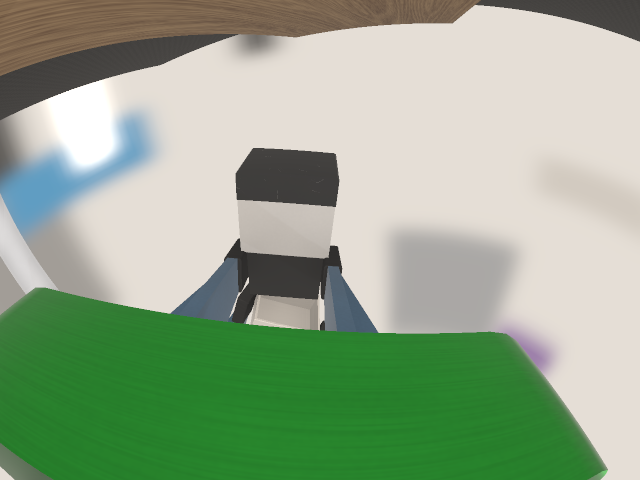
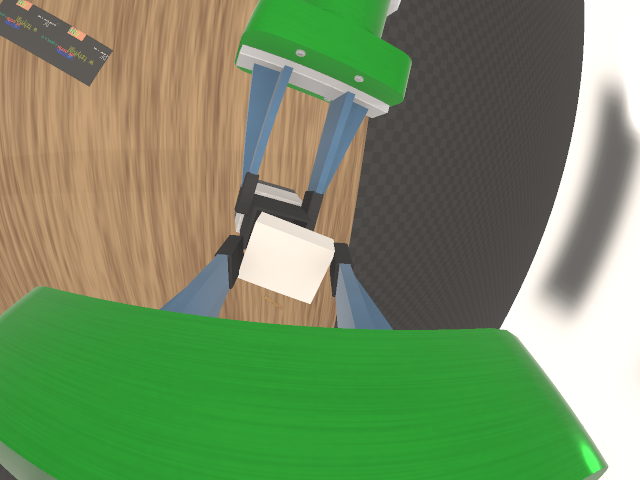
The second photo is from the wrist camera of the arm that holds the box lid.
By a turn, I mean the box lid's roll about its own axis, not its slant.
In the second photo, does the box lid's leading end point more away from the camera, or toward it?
away
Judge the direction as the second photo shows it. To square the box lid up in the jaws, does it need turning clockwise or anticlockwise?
anticlockwise
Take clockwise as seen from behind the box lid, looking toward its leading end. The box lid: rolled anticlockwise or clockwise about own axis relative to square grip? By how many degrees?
18.0° clockwise
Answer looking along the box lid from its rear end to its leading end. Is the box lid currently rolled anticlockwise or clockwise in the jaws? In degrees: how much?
18.0° clockwise
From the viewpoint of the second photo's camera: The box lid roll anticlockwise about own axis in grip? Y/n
no
